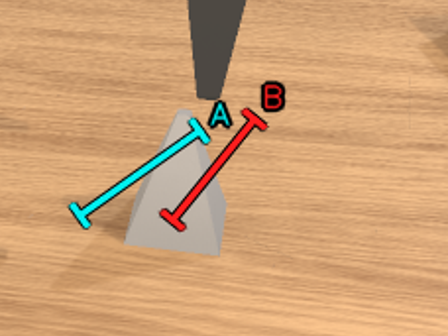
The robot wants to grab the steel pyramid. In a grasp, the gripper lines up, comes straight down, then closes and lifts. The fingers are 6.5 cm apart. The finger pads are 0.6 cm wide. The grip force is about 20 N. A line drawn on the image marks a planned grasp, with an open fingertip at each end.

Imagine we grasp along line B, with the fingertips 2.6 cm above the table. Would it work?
No.
